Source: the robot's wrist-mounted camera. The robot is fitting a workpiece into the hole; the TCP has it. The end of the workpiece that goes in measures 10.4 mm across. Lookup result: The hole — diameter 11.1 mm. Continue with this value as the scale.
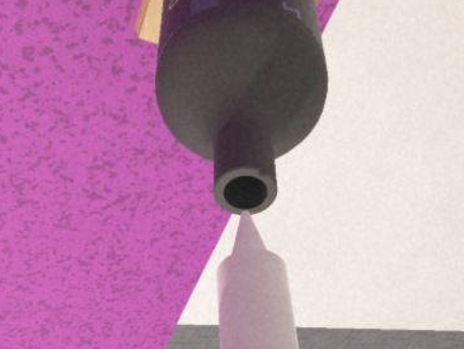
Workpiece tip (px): [245, 213]
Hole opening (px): [245, 192]
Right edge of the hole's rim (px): [267, 191]
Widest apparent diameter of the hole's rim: 44 px
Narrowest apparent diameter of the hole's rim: 34 px
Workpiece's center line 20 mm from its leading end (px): [251, 276]
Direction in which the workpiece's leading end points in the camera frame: [-0.05, -0.76, 0.65]
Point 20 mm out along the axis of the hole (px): [247, 250]
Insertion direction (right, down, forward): [0.00, -0.76, 0.65]
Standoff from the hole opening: 10.3 mm
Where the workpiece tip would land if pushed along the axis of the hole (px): [244, 185]
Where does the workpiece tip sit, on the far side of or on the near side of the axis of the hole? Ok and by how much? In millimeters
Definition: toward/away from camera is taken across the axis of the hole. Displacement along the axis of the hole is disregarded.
2.4 mm to the near side
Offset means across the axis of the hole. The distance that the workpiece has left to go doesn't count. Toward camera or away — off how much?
2.4 mm toward the camera.
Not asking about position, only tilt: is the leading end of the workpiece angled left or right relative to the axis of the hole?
Left
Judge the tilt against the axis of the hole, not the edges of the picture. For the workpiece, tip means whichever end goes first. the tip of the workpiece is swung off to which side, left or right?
left
